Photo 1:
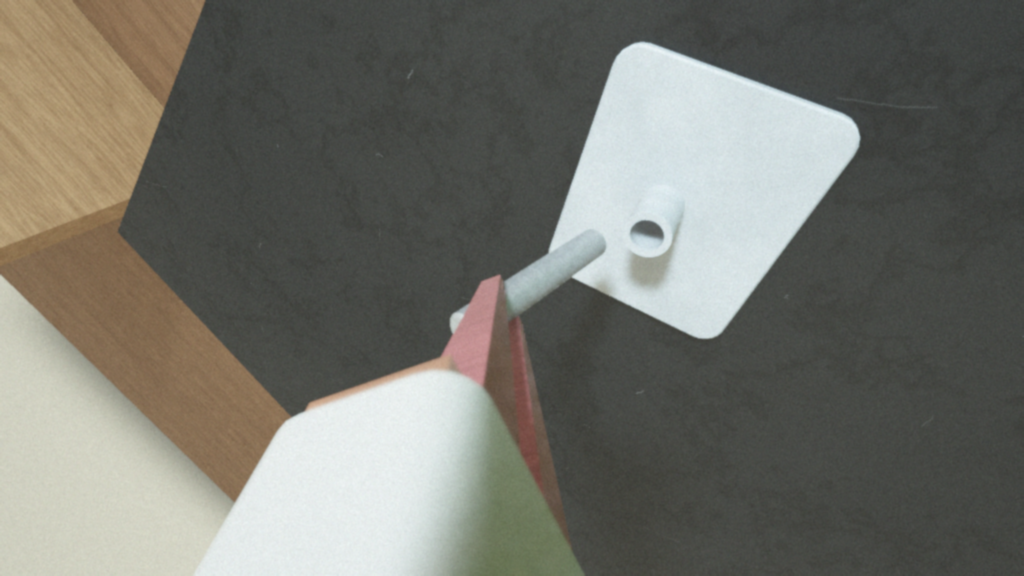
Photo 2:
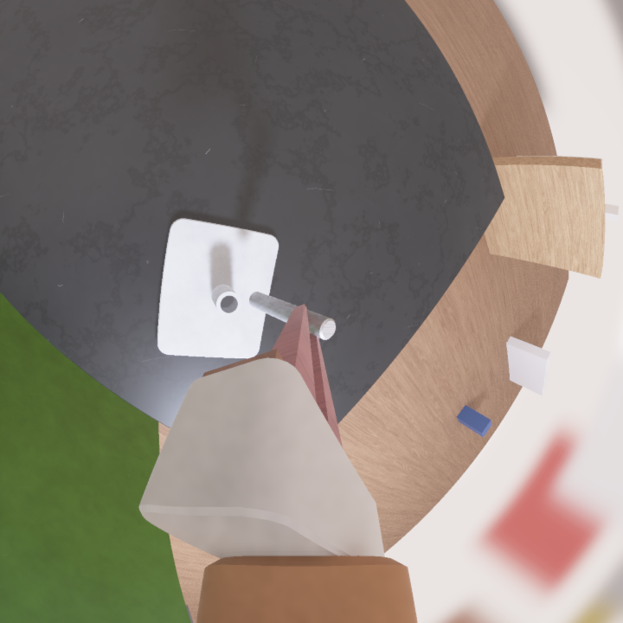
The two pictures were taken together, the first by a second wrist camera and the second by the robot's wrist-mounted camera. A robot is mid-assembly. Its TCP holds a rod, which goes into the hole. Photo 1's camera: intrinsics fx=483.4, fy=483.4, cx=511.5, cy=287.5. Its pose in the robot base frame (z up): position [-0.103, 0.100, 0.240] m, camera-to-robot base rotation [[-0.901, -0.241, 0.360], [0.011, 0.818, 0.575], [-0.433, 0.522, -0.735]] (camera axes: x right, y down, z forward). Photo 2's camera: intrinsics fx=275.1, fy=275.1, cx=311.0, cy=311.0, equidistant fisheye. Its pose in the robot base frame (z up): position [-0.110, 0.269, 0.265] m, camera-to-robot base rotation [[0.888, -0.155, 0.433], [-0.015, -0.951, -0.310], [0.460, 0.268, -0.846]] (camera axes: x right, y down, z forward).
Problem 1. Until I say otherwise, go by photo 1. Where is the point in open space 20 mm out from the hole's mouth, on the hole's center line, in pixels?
[635, 256]
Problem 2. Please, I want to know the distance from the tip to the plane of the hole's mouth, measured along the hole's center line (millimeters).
9 mm
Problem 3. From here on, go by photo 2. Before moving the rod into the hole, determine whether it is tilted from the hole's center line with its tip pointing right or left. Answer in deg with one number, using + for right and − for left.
-15
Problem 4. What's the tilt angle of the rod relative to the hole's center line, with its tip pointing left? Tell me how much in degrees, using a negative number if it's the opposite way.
15
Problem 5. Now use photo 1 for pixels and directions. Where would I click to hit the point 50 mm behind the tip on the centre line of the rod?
[526, 288]
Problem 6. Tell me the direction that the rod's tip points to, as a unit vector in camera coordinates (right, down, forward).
[0.64, -0.42, 0.64]
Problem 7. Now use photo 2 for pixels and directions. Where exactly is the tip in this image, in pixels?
[255, 299]
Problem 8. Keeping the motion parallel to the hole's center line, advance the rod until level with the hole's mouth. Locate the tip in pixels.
[252, 296]
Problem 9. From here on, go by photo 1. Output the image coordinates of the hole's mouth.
[646, 235]
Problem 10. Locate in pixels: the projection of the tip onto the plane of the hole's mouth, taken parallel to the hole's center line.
[600, 233]
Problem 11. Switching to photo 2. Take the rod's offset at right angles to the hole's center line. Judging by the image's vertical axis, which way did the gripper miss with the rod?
Up
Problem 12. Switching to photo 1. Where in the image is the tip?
[594, 241]
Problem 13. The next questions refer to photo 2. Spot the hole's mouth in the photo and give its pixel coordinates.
[229, 304]
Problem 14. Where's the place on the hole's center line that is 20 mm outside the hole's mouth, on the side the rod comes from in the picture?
[233, 310]
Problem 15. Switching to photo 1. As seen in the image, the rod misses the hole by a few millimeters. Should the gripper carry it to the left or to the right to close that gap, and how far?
To the right, 19 mm
